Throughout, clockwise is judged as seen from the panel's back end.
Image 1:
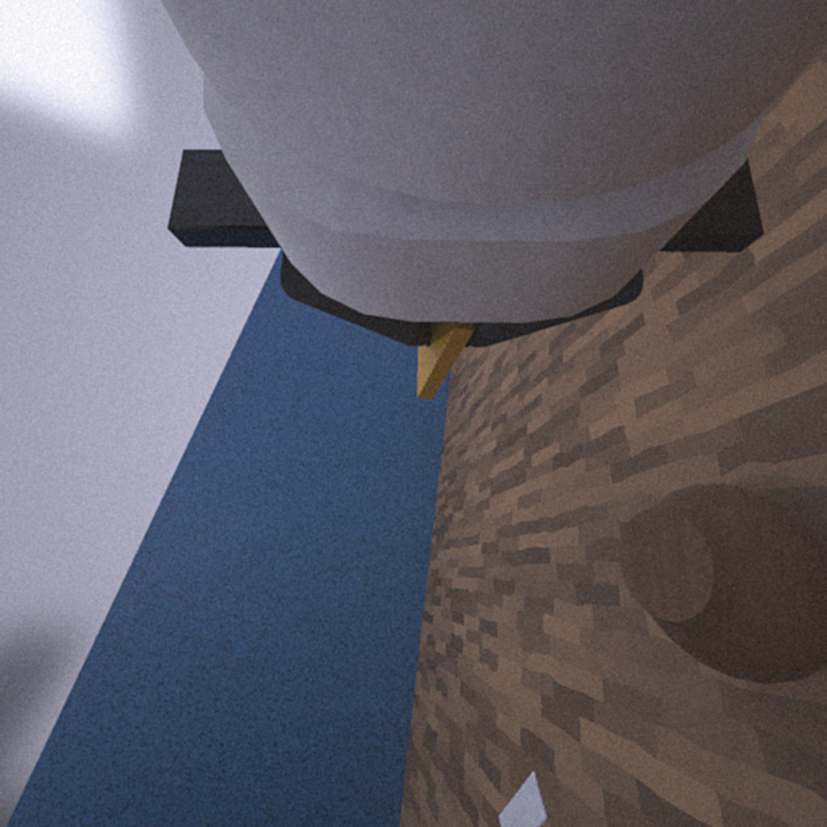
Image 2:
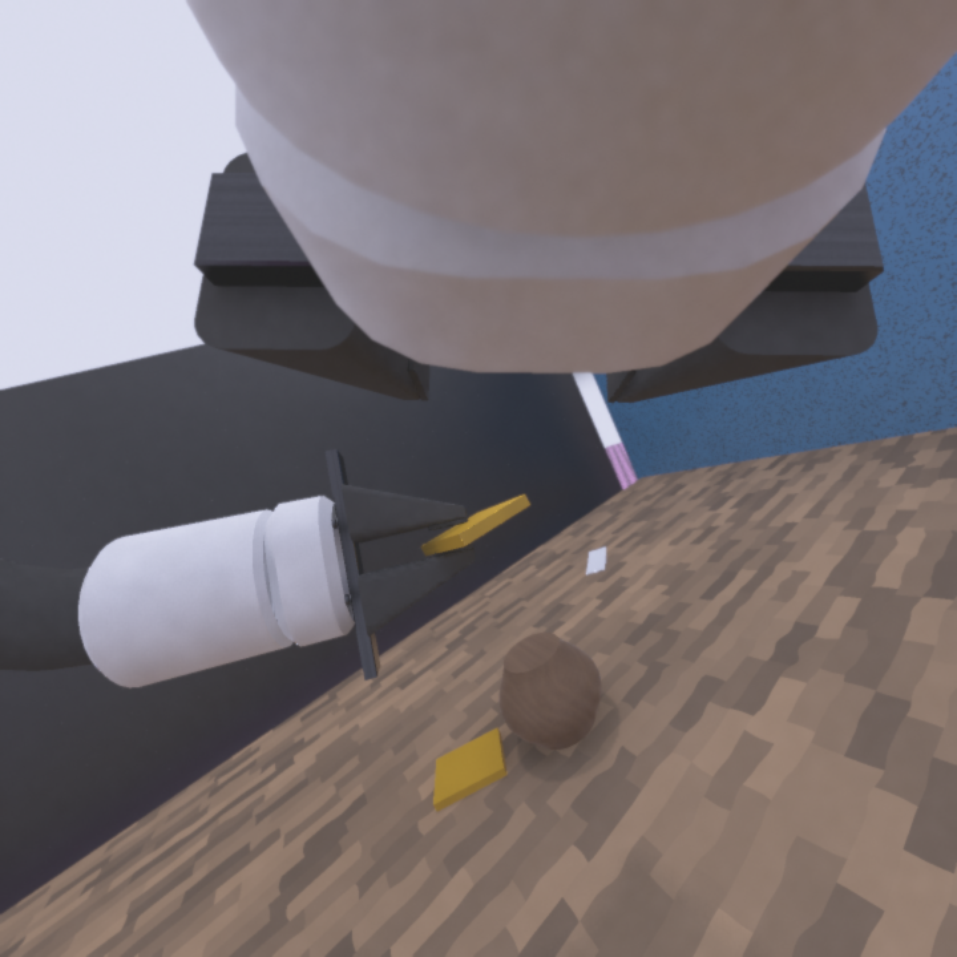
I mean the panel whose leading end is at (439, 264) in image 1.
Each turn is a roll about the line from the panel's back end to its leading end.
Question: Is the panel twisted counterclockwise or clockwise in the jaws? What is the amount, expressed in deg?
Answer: 17 deg clockwise
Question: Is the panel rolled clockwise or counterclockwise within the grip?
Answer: Clockwise
